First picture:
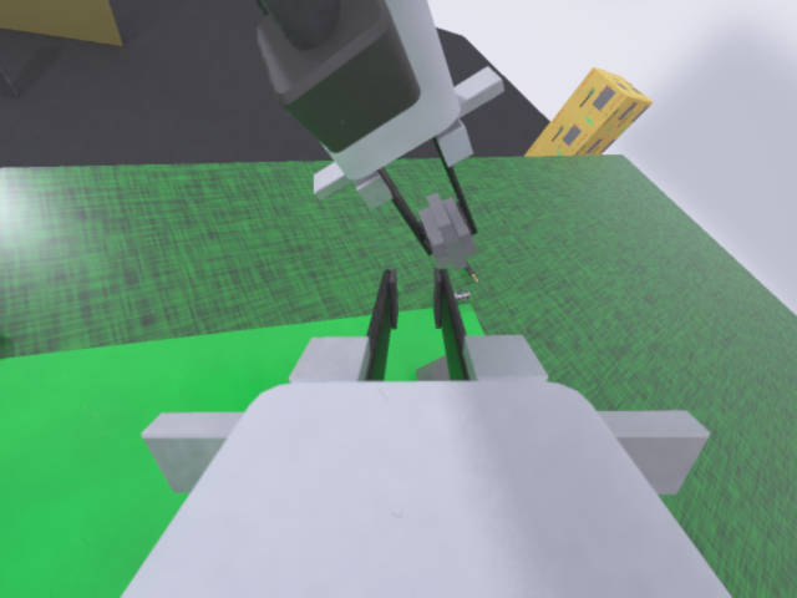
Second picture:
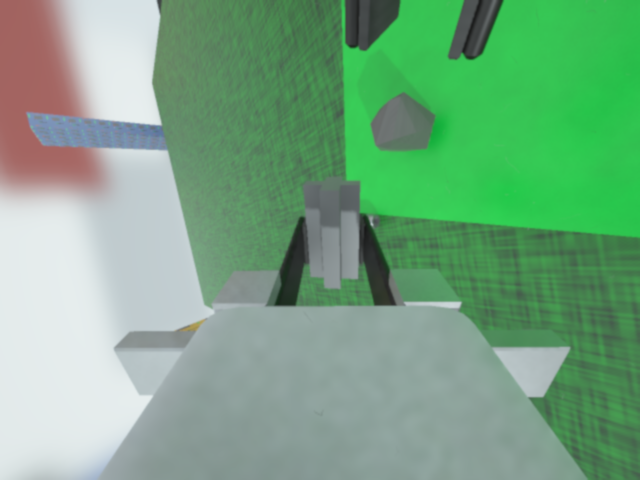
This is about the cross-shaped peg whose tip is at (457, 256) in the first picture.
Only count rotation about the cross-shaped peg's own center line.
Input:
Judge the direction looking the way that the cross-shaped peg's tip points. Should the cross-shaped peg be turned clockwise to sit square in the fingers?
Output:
Yes
